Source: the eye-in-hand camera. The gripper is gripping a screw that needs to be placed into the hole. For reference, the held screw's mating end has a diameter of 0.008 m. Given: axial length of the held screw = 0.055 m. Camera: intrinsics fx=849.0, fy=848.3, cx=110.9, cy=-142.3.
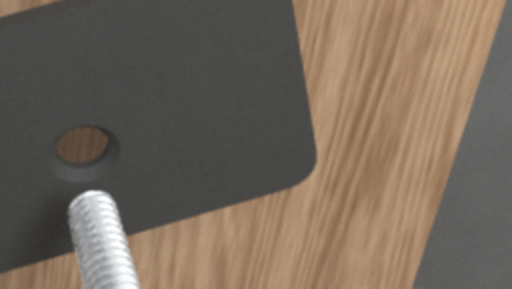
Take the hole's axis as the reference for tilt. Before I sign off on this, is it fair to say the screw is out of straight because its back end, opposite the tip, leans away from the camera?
No
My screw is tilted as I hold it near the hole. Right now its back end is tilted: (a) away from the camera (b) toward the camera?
b
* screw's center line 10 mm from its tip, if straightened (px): (99, 260)
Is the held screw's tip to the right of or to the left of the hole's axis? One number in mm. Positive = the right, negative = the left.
-0.3
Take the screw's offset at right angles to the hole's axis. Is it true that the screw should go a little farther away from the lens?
No
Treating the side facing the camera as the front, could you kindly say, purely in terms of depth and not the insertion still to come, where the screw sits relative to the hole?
Behind it
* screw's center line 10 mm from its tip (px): (103, 257)
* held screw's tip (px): (91, 208)
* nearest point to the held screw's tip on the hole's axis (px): (92, 203)
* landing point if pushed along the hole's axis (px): (82, 158)
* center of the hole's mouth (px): (83, 154)
